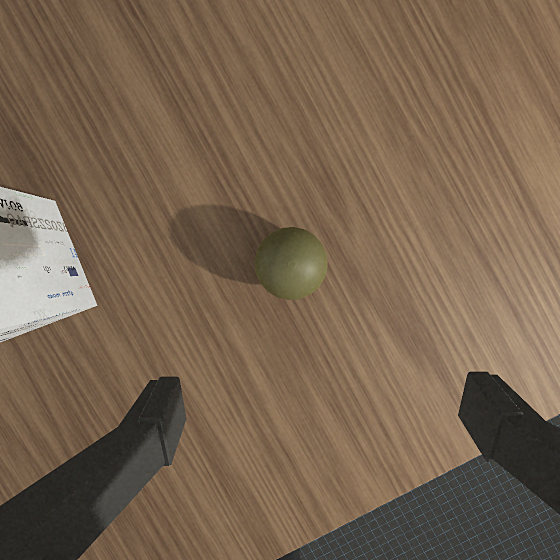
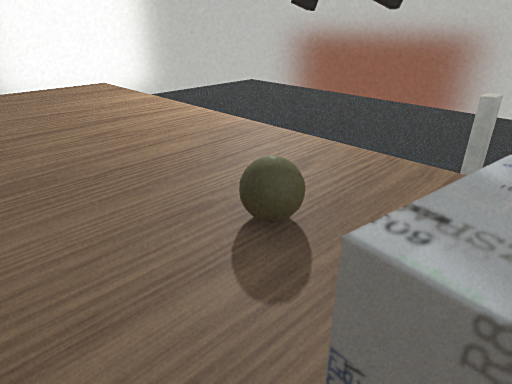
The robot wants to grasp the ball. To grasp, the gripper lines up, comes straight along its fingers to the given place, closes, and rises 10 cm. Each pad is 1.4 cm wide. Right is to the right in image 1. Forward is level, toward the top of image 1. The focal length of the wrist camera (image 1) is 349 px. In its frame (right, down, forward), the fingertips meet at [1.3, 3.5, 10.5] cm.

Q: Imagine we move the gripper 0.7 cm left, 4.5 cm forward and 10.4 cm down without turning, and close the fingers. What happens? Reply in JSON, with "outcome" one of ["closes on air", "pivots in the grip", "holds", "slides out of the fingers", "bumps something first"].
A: {"outcome": "holds"}
